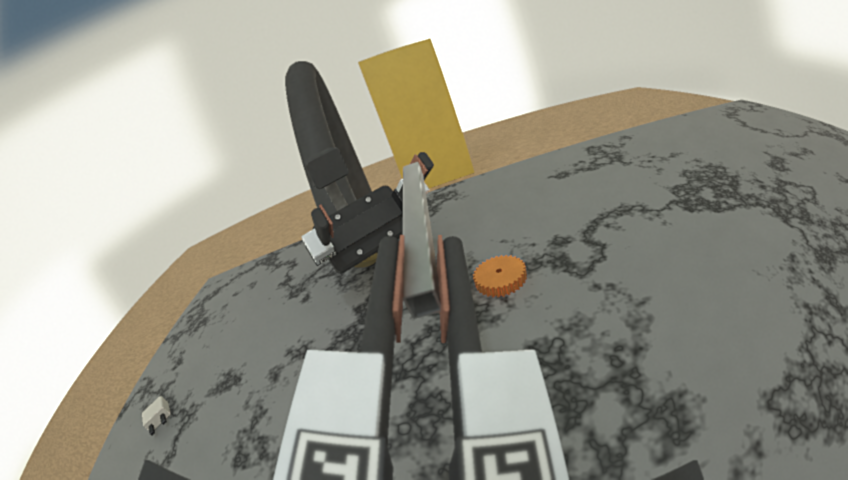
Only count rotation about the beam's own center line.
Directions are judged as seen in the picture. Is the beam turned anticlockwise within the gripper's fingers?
Yes
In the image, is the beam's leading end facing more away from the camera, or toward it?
Away
